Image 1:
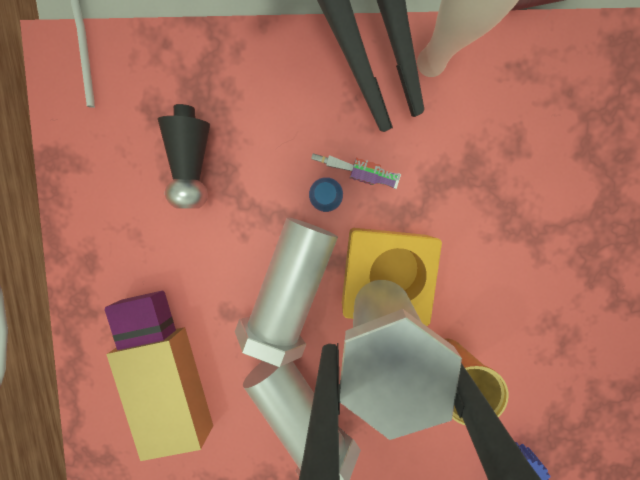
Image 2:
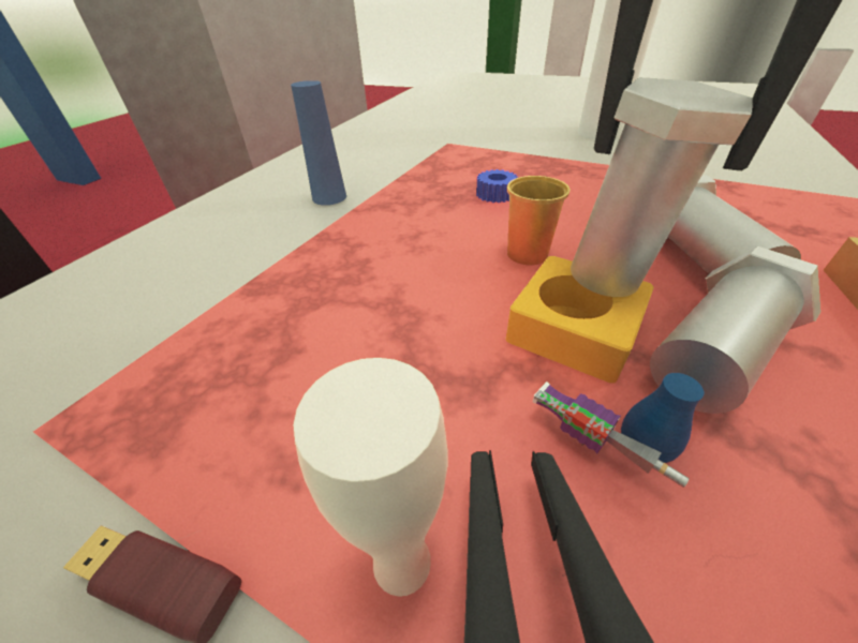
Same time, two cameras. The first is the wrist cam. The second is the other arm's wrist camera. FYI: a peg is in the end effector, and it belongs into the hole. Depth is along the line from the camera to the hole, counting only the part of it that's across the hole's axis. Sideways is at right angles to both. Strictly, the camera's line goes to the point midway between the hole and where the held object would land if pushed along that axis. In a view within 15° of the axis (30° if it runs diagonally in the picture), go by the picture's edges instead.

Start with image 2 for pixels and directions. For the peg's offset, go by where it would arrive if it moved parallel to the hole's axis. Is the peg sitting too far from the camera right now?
Yes
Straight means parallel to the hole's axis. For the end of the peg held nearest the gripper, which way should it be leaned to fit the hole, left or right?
left
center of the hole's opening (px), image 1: (398, 276)
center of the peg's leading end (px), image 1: (381, 306)
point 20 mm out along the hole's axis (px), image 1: (406, 285)
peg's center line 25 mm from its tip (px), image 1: (385, 323)
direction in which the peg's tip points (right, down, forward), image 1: [0.13, -0.11, 0.99]
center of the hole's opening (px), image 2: (575, 295)
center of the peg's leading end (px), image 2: (604, 275)
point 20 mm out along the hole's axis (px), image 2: (585, 257)
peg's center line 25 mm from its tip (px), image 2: (626, 227)
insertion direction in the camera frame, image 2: [0.03, 0.75, 0.67]
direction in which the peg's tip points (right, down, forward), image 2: [-0.05, 0.71, 0.70]
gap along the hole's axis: 3.2 mm
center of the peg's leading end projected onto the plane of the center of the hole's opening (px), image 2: (602, 280)
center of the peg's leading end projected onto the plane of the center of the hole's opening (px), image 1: (381, 305)
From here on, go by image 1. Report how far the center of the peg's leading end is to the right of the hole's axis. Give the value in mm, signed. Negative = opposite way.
-9.1
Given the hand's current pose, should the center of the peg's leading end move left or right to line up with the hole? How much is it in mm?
right, 9.1 mm
